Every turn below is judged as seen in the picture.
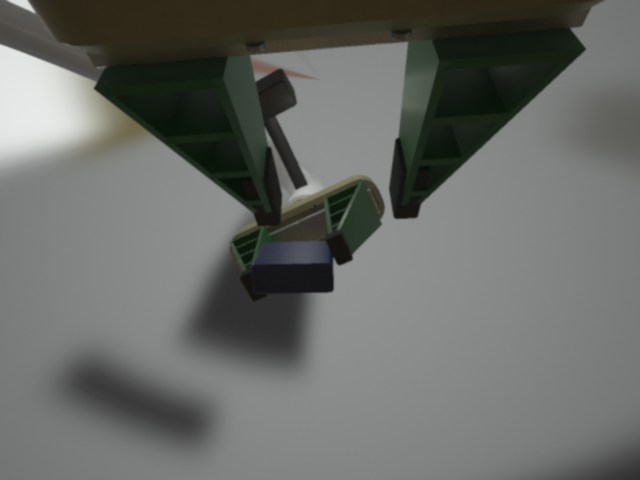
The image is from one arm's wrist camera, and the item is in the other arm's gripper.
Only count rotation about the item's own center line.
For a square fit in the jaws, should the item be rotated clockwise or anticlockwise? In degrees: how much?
anticlockwise, 23 degrees
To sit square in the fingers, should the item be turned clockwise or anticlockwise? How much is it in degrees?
anticlockwise, 23 degrees
